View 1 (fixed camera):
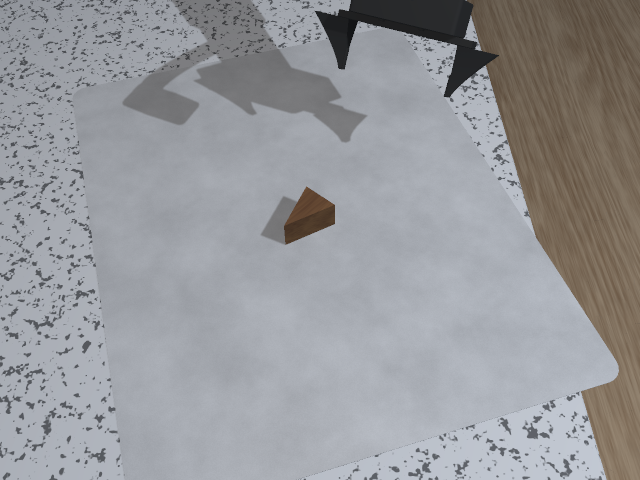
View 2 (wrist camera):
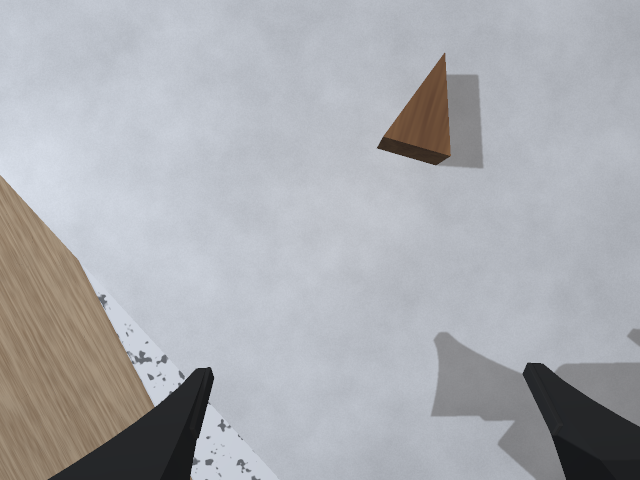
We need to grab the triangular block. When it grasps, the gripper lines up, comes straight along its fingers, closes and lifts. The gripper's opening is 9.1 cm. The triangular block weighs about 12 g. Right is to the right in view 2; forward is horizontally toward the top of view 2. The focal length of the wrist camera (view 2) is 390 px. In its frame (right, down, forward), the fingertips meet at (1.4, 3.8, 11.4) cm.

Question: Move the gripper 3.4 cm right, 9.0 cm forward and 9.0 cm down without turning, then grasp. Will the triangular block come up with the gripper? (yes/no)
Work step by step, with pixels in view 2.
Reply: Open fingertips: (329, 138) and (506, 133)
Their height above the table: 1.1 cm
Way in: clear.
The fingers overlap it by 2.0 cm from their tips.
Width at the pads: 3.1 cm
Once gripped, the pads press on it head-on.
Weight: about 12 g
Center of mass: (419, 122)
The pads can hold that.
Answer: yes
